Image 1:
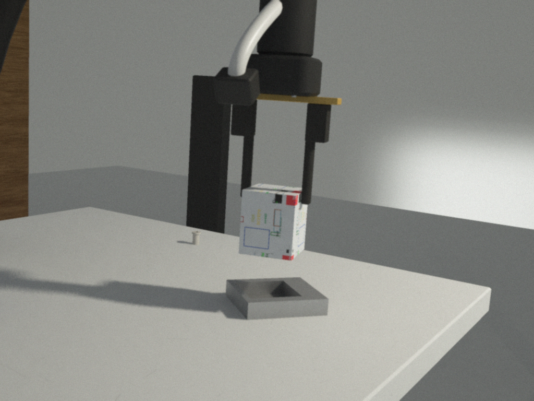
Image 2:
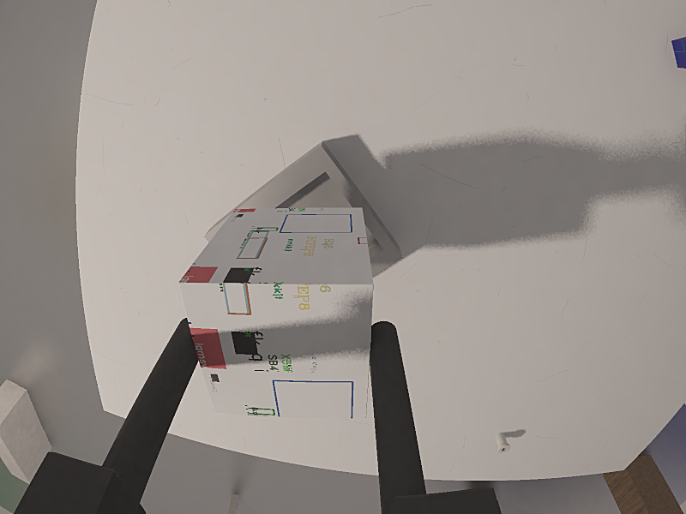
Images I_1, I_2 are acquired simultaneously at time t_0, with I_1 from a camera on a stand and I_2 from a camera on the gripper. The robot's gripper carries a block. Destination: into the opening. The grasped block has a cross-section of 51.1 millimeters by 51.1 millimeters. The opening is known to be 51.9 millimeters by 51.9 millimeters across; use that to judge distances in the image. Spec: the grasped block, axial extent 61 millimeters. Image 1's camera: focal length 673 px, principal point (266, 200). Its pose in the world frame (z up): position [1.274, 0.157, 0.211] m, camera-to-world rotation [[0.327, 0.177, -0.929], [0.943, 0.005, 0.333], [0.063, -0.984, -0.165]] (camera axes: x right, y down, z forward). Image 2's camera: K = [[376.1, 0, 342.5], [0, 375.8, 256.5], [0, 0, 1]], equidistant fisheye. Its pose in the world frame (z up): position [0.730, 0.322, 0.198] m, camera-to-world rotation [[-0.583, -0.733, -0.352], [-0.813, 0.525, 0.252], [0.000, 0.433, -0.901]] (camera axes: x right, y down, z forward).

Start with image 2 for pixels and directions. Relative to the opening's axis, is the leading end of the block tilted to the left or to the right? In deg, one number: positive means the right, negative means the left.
0
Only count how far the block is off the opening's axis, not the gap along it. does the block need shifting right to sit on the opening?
yes
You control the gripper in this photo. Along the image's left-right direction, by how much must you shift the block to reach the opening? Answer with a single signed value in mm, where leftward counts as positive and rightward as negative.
-4.4 mm
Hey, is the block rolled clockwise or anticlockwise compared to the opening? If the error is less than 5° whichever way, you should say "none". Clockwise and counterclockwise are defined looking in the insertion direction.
clockwise
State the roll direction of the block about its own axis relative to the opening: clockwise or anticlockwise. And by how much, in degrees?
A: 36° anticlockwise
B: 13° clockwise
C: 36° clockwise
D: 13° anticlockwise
C
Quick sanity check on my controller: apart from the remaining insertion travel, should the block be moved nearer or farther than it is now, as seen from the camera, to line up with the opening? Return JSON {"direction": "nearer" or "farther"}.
{"direction": "farther"}
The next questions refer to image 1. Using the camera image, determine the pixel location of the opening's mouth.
(267, 289)
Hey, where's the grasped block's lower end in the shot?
(272, 251)
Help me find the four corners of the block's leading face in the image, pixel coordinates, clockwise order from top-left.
(238, 253), (254, 242), (304, 249), (291, 260)
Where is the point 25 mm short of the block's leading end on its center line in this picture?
(273, 225)
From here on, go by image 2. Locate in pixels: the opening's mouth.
(315, 239)
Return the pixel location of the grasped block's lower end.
(300, 265)
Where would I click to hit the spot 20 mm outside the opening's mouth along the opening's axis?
(312, 255)
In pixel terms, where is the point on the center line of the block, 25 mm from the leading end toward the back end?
(293, 296)
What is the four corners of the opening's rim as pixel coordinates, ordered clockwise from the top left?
(246, 229), (325, 171), (383, 249), (306, 297)
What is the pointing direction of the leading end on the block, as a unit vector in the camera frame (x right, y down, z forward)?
[0.00, -0.43, 0.90]
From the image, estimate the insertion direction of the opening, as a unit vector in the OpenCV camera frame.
[0.00, -0.43, 0.90]
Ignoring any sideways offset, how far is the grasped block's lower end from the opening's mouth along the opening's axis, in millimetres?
39.6 mm
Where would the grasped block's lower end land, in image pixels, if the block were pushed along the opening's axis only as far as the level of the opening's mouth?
(308, 230)
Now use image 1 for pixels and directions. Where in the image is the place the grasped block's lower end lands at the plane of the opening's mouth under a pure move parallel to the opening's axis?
(269, 290)
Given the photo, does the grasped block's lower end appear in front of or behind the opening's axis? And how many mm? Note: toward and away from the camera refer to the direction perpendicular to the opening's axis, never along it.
5.5 mm in front
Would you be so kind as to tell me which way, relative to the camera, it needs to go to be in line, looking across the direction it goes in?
Away from the camera
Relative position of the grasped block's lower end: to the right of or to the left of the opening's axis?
right
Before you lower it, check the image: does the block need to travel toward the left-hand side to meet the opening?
Yes
